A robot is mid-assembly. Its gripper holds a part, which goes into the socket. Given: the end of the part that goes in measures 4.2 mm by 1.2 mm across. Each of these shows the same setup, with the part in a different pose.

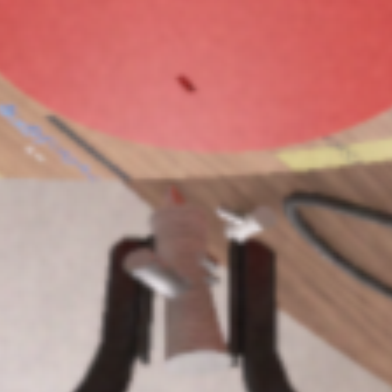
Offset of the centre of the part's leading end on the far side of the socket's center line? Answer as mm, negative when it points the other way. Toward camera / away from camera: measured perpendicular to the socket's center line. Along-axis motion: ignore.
-3.0
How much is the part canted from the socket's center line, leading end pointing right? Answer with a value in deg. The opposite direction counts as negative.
-8
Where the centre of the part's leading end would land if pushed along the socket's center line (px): [180, 72]

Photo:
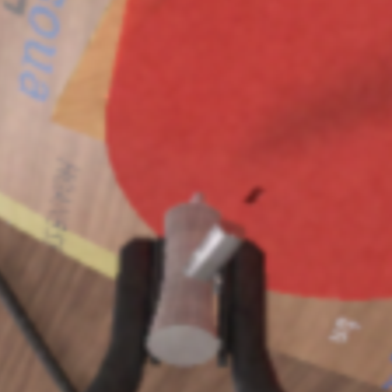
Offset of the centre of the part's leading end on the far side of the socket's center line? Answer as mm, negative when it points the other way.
-4.8
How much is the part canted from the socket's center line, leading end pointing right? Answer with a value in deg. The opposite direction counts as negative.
1
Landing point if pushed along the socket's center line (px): [197, 176]

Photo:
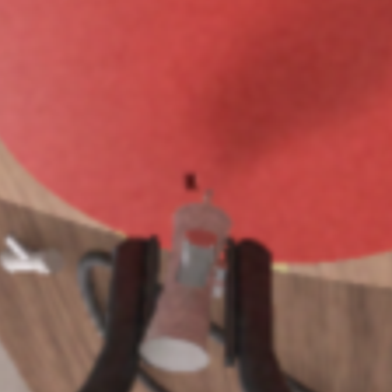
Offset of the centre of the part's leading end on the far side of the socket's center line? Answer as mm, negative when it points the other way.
1.0
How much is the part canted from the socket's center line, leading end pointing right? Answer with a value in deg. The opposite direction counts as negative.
7
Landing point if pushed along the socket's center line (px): [208, 187]

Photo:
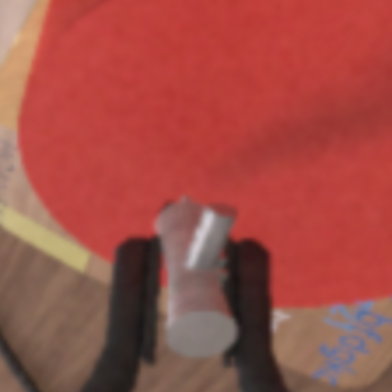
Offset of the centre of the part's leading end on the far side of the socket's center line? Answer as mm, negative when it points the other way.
-6.8
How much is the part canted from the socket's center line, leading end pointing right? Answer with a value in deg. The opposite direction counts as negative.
-6
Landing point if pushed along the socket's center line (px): [184, 187]

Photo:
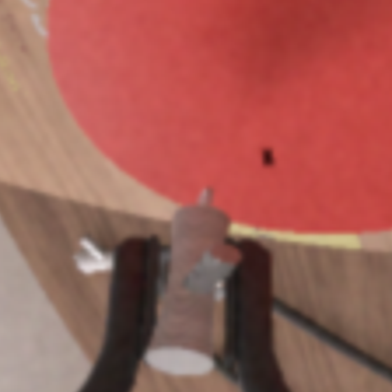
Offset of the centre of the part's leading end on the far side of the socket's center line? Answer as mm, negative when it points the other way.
-1.0
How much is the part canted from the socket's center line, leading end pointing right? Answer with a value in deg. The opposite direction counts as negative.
5
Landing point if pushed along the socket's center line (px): [207, 153]
